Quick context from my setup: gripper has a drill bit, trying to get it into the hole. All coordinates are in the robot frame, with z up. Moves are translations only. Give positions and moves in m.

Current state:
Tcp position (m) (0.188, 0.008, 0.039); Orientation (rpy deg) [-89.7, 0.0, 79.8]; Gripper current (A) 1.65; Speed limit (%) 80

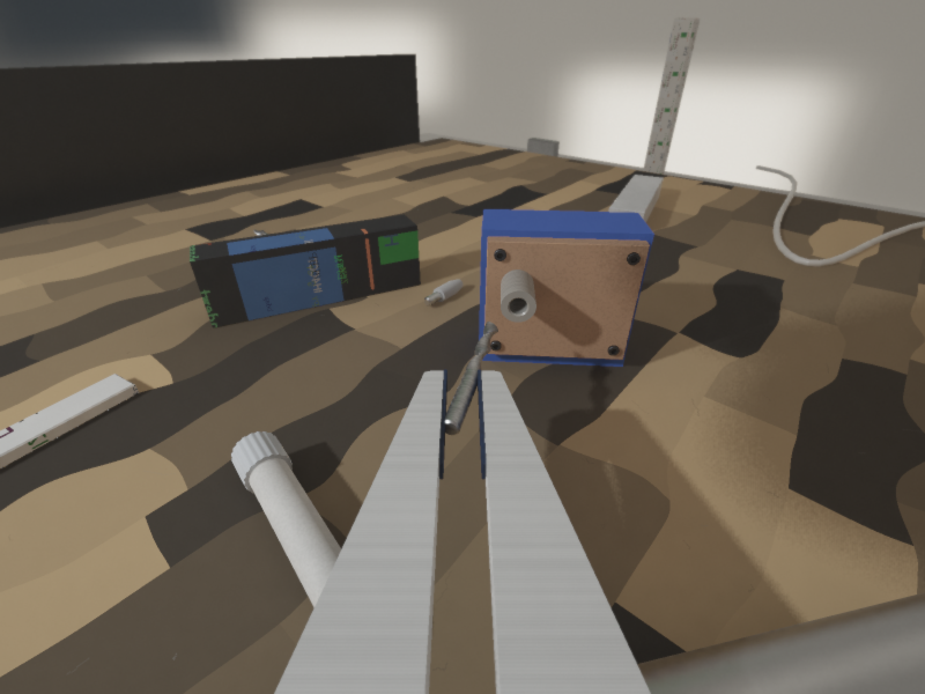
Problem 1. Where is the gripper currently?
(0.188, 0.008, 0.039)
